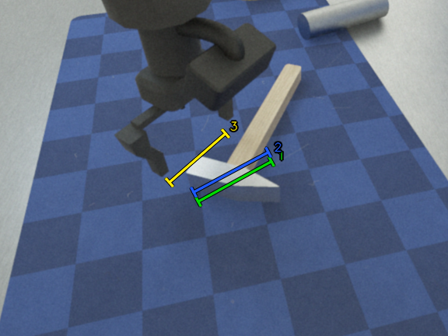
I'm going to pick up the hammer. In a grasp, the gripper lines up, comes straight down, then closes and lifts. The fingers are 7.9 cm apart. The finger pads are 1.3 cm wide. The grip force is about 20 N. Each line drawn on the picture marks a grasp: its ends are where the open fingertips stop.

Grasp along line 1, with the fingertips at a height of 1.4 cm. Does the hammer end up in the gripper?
Yes
